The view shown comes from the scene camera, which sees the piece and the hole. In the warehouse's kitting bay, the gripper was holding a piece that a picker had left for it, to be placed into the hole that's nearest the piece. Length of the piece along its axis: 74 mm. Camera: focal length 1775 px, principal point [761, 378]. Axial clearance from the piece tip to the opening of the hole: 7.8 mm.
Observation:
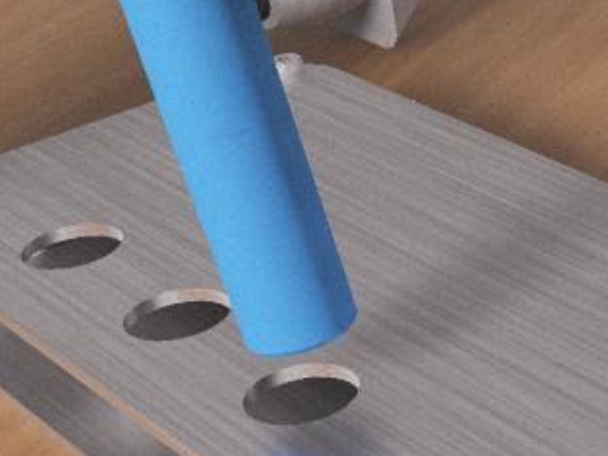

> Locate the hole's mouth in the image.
[301, 393]
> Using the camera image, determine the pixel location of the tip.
[304, 333]
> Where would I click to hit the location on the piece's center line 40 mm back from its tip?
[196, 25]
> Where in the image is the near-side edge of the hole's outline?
[307, 422]
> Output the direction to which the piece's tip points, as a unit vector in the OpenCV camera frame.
[0.20, 0.88, 0.44]
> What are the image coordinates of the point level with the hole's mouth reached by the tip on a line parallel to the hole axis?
[315, 386]
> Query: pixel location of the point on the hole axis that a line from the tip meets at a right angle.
[289, 340]
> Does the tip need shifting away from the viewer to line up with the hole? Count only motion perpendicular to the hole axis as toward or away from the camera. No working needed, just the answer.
no
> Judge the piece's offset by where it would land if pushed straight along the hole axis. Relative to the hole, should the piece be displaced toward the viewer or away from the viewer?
Toward the viewer
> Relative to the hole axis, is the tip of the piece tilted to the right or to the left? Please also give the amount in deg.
right, 6°
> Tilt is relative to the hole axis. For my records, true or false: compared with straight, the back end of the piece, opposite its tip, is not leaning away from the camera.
False
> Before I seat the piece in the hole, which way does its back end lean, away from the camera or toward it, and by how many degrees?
Away from the camera, by 8 degrees.
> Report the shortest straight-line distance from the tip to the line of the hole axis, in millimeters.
2.2 mm
